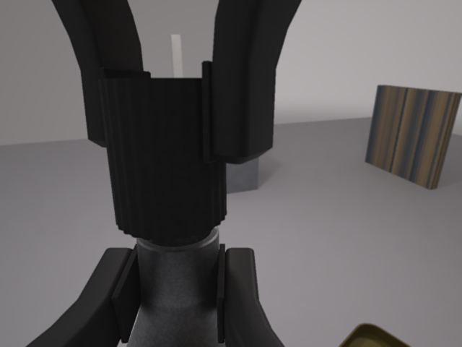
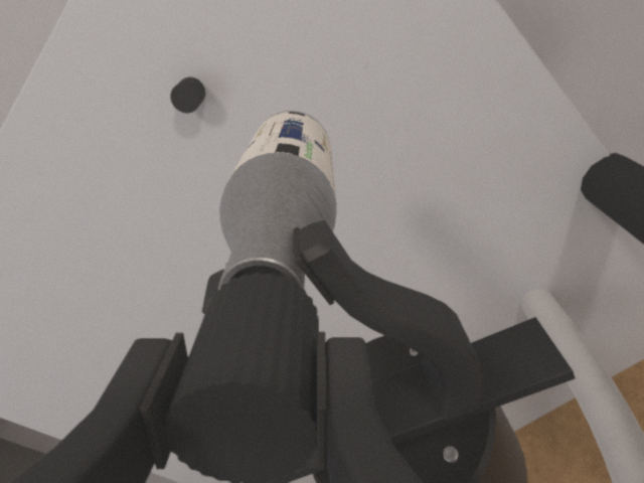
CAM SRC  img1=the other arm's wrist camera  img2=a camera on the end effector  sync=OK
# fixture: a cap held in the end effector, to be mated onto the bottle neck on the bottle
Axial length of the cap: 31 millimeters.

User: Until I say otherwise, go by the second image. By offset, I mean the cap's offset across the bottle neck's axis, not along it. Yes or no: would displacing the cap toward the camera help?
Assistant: Yes
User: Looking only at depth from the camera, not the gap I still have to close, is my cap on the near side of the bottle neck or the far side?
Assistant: It's on the far side.
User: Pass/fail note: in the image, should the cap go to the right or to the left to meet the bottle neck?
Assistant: To the left
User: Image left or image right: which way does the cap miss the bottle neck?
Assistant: Image right
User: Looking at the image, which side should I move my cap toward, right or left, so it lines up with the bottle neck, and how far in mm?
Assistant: Left, 1.6 mm
